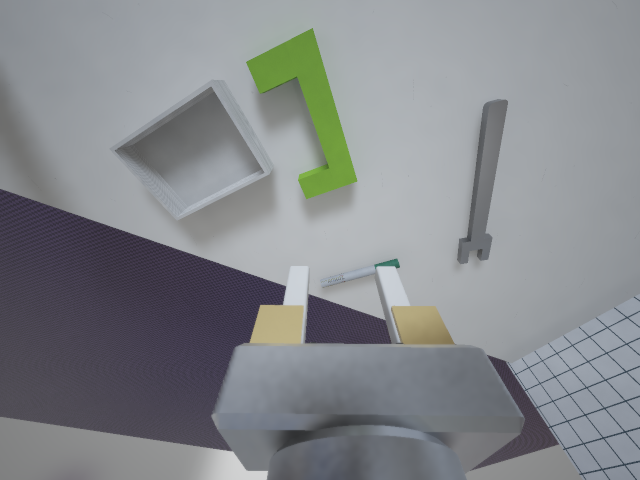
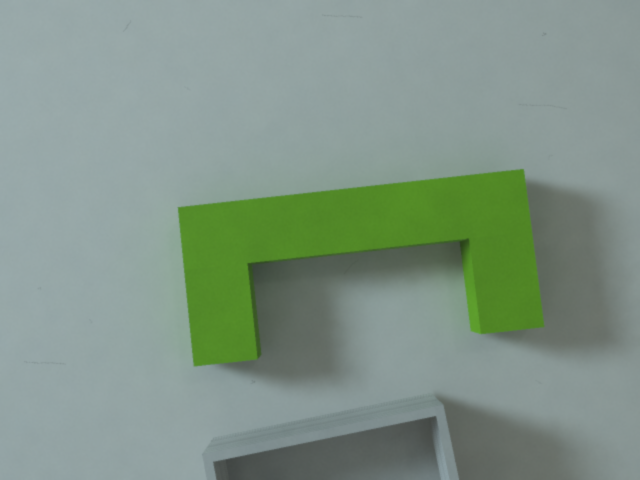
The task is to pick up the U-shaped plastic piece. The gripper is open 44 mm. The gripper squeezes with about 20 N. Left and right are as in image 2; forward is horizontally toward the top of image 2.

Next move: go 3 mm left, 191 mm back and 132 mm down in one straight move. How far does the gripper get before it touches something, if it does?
All the way
